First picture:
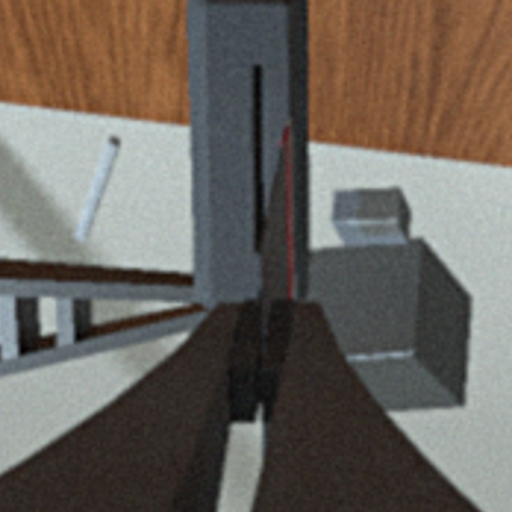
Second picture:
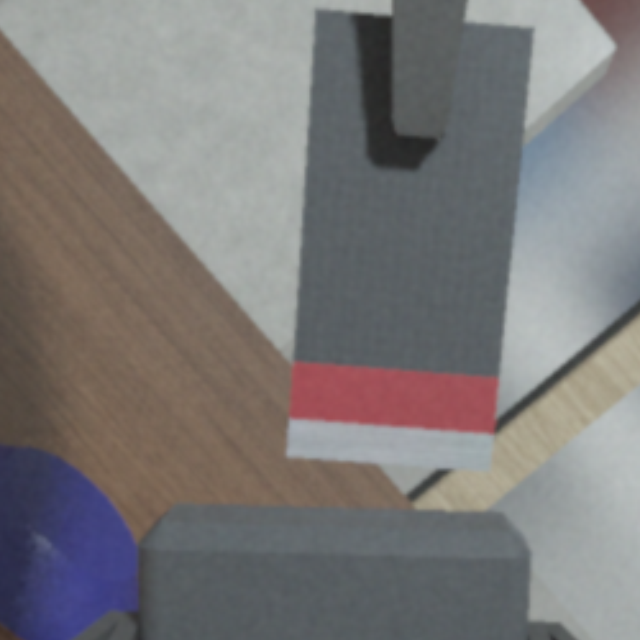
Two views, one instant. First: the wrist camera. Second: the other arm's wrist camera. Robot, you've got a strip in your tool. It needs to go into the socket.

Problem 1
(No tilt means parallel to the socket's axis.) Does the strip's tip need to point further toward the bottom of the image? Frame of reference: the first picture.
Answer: Yes
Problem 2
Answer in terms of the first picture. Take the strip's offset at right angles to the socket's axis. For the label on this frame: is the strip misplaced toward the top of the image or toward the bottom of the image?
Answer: Bottom
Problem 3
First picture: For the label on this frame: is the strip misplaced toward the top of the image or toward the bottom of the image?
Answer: Bottom
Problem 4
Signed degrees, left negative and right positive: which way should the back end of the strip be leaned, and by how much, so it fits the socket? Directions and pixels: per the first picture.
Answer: +2.0°
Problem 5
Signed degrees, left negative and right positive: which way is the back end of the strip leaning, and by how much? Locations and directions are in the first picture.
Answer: -2.0°
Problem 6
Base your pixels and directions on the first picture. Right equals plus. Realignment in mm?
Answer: -4 mm
